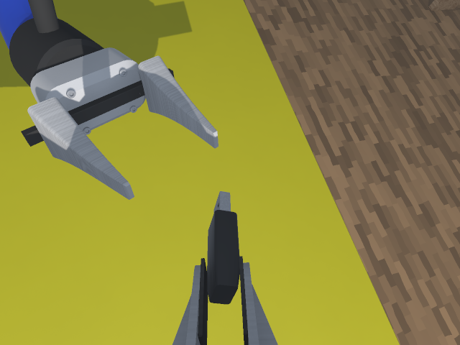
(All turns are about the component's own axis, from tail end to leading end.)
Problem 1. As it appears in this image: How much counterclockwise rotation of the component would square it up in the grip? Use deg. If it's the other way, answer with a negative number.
+18
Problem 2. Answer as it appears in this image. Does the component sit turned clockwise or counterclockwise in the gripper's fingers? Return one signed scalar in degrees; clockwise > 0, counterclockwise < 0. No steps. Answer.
+18
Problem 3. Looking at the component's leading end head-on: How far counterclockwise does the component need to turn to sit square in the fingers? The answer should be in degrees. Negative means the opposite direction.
-18
